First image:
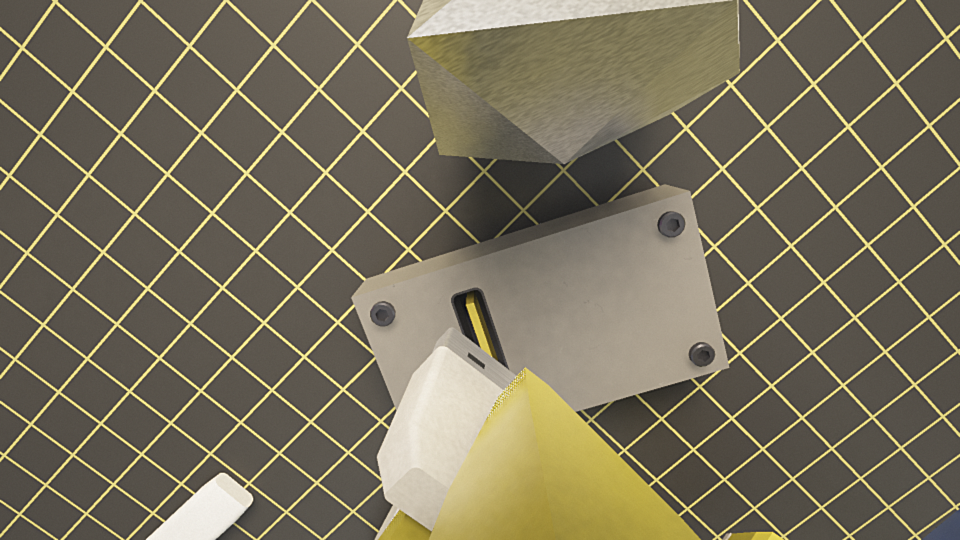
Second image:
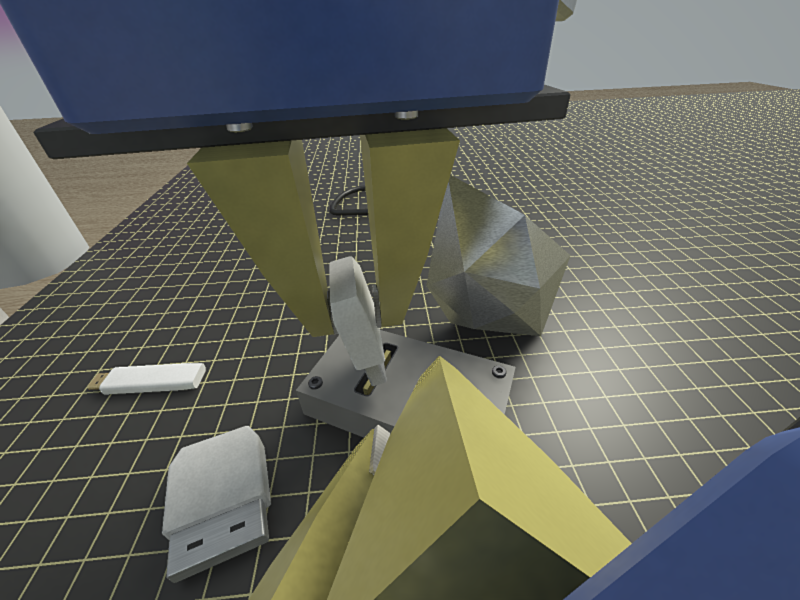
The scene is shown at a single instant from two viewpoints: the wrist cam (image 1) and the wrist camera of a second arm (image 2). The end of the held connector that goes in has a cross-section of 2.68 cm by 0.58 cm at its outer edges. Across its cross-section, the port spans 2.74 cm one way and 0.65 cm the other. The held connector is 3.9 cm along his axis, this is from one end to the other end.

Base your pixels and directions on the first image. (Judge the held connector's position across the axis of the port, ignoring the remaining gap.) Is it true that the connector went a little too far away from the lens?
Yes

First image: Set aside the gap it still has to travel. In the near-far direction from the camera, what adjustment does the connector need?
Move it nearer the camera.

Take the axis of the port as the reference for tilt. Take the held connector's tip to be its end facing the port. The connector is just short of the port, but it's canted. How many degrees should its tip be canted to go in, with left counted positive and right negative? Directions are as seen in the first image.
+8°

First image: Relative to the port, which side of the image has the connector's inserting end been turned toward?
Right

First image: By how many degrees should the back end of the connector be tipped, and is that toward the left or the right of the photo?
8°, toward the right.

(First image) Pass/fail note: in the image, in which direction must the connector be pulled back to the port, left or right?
Left

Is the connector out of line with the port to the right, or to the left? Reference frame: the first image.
right

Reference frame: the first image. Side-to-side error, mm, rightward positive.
1.6 mm

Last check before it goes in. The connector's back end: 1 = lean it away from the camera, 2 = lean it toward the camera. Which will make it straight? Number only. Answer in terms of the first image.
2

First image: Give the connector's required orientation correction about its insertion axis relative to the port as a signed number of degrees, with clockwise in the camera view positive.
33°
